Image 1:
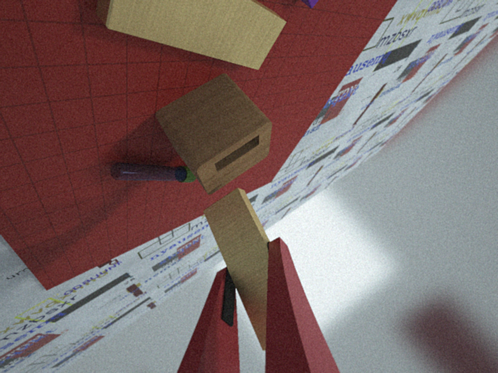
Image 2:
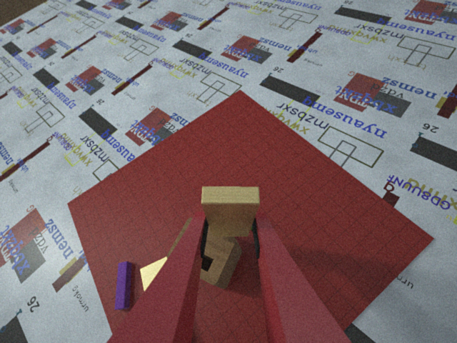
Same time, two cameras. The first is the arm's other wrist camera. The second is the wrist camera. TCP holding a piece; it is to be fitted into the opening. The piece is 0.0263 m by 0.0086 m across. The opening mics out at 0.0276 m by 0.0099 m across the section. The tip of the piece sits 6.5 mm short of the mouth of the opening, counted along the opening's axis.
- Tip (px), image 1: (223, 199)
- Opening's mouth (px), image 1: (238, 153)
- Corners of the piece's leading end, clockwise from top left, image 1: (203, 209), (237, 187), (242, 189), (210, 210)
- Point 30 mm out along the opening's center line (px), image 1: (274, 197)
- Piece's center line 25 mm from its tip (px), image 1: (240, 237)
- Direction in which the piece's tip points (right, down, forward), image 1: [-0.44, -0.83, 0.34]
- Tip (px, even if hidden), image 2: (230, 230)
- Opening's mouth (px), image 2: (195, 257)
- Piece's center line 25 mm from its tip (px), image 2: (230, 223)
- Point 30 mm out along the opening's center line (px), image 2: (181, 248)
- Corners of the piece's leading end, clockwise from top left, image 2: (214, 225), (246, 226), (246, 235), (213, 235)
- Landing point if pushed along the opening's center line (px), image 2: (231, 233)
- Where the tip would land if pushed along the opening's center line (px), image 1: (217, 191)

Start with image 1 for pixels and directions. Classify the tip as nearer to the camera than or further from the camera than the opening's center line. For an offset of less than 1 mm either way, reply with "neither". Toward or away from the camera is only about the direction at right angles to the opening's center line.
Further

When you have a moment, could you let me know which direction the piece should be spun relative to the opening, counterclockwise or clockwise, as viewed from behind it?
Clockwise

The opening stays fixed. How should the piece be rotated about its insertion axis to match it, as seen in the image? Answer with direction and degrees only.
clockwise 25 degrees

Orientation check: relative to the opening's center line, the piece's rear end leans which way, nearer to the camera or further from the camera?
Nearer

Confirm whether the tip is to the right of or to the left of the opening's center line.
Left

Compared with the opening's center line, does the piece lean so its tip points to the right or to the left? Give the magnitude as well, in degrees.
11° right

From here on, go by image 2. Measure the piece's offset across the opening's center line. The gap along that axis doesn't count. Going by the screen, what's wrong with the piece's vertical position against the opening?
It's high

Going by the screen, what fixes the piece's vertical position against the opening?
Bring it lower
